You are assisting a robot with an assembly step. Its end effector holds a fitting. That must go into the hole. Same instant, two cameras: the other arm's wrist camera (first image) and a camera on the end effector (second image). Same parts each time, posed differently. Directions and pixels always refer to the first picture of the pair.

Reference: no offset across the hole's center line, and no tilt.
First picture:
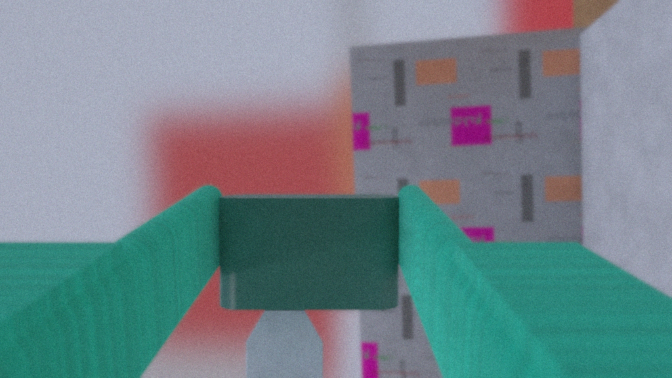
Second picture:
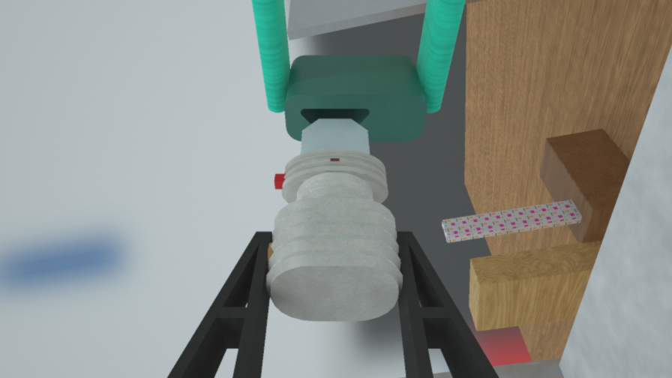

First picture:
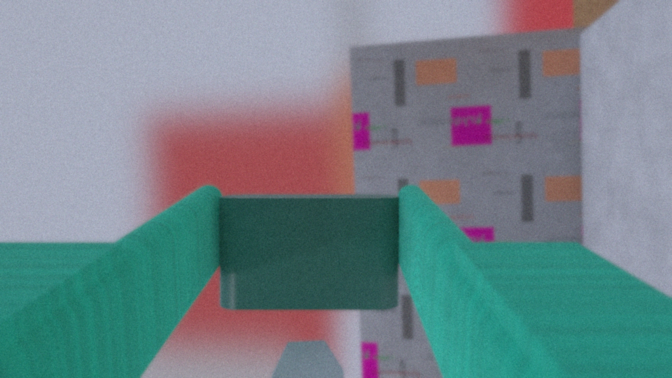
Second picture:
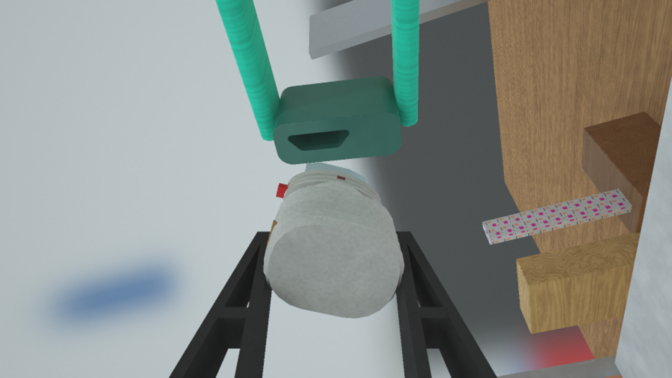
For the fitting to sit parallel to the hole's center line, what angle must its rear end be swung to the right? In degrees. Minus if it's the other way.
-1

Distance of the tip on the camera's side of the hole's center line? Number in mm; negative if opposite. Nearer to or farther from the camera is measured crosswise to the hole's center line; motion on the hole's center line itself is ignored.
-3.6

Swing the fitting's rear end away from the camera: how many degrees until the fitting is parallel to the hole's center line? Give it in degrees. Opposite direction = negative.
19
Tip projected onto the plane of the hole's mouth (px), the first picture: [305, 297]
